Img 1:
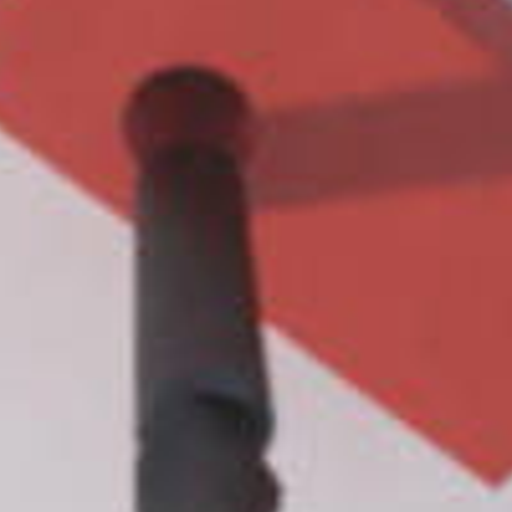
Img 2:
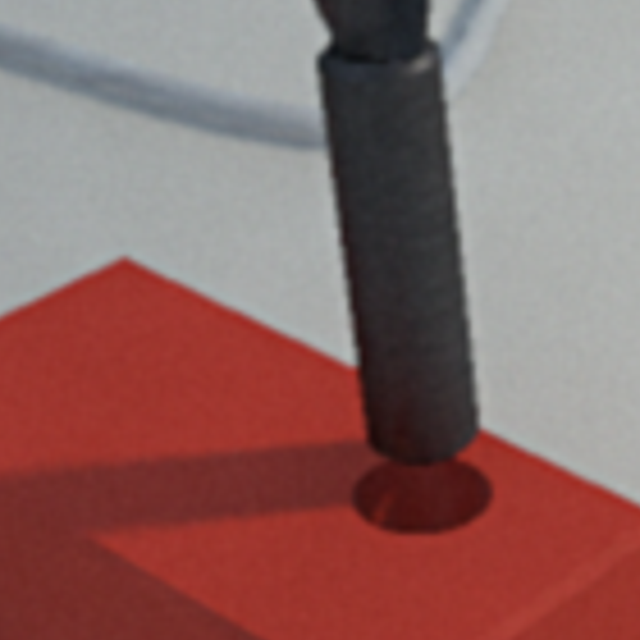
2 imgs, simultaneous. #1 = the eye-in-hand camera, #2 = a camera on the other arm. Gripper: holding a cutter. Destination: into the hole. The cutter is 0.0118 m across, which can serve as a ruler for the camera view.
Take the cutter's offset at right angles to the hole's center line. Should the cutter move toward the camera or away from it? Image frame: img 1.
toward
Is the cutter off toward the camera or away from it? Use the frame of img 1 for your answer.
away
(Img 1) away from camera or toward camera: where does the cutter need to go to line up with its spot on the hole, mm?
toward camera, 5.3 mm
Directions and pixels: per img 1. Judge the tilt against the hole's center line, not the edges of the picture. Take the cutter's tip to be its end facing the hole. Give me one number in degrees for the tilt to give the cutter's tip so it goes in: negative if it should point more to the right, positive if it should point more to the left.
-4°
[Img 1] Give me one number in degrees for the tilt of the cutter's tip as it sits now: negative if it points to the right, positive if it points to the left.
+4°
